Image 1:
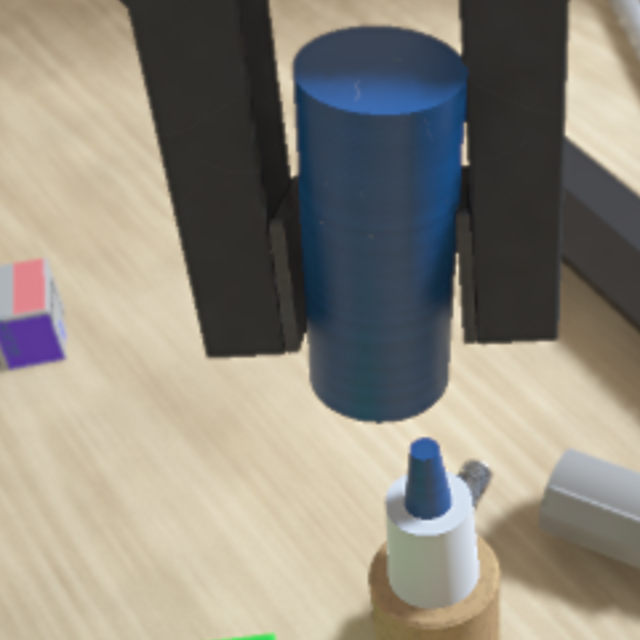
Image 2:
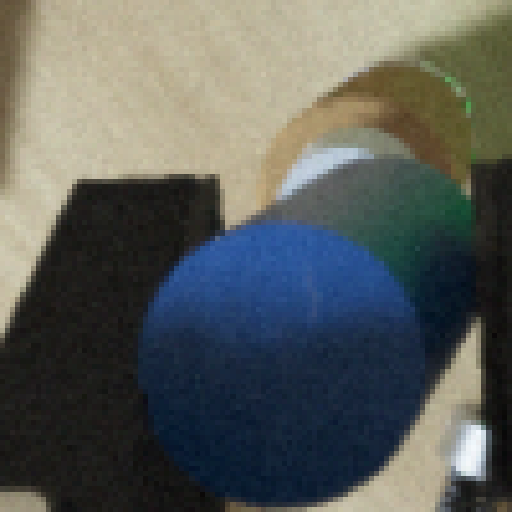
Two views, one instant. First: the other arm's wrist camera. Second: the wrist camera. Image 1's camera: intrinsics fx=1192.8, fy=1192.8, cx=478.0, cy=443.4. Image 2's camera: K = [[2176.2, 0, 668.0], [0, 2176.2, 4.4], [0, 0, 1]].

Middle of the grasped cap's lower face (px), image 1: x=379, y=375
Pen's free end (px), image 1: x=424, y=448
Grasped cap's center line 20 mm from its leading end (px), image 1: x=379, y=247
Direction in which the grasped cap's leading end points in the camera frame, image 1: [-0.06, 0.69, 0.72]
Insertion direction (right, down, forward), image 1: [0.02, 0.69, 0.73]
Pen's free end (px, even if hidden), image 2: x=333, y=230
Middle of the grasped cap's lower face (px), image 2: x=383, y=263
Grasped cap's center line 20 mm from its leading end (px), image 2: x=342, y=305
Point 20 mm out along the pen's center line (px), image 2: x=309, y=263
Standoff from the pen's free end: 12 mm
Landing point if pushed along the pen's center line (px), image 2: x=393, y=243
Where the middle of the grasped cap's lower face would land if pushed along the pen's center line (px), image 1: x=386, y=441
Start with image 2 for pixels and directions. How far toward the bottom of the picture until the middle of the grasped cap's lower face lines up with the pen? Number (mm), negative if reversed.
-1
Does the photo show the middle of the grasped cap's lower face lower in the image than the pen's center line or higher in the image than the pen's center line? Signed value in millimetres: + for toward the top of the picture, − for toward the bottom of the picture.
-1
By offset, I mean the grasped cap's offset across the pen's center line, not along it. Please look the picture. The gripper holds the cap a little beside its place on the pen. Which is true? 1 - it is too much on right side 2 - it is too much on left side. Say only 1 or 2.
1
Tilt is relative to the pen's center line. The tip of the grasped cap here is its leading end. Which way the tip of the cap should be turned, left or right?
It should be turned to the left.
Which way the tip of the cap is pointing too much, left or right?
It points too much to the right.
